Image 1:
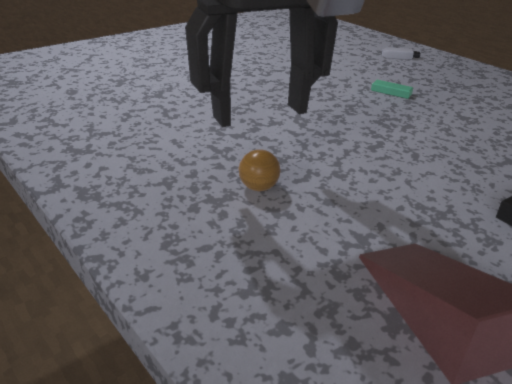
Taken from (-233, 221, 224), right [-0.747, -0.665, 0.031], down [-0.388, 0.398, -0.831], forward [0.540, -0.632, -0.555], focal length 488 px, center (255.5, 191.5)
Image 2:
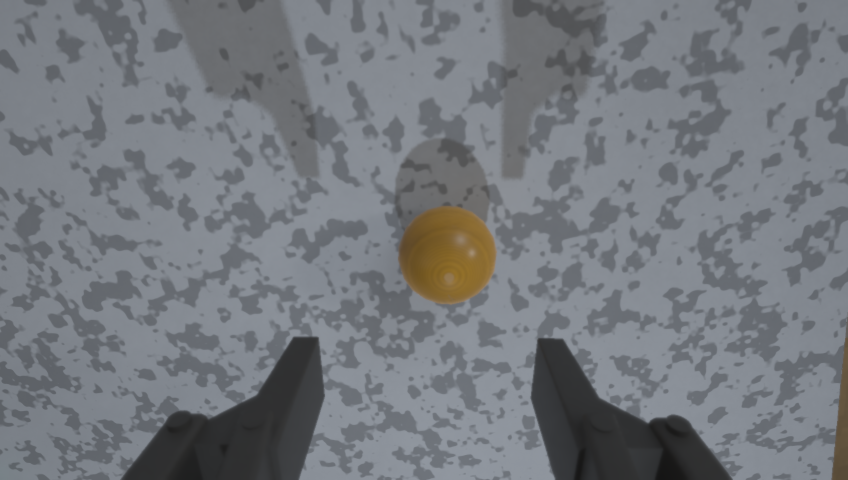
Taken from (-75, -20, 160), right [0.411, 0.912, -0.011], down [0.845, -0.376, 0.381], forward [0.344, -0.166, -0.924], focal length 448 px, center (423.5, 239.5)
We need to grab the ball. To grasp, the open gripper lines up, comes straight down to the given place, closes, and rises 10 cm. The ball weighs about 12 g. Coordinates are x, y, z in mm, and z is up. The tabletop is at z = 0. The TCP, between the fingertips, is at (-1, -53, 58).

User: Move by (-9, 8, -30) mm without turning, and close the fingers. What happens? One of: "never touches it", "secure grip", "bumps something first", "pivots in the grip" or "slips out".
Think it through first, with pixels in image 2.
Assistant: Open fingertips: (350, 282) and (528, 283)
Their height above the table: 28 mm
Way in: clear.
The fingers overlap it by 6 mm from their tips.
They meet a corner or a slope.
That's too steep for friction to hold.
Answer: slips out
